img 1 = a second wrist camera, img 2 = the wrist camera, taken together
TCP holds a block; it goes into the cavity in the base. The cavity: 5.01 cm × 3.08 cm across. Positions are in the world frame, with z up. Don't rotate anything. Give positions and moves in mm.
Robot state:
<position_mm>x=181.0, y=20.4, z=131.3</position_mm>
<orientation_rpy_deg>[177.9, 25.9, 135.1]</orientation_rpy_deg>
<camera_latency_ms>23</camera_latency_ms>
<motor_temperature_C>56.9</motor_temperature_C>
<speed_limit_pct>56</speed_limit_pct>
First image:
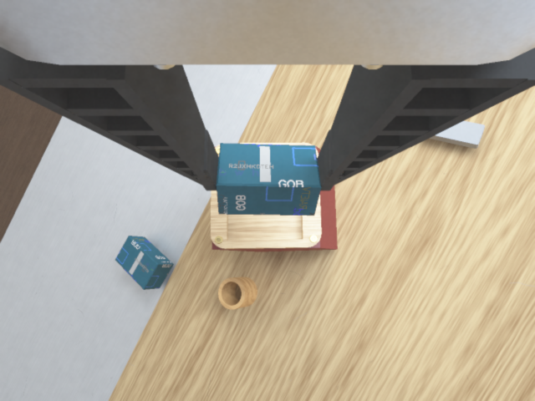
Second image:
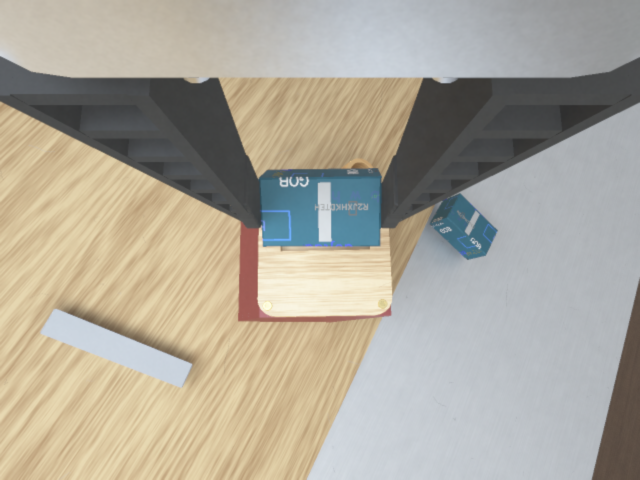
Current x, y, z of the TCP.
x=181.0, y=20.4, z=131.3
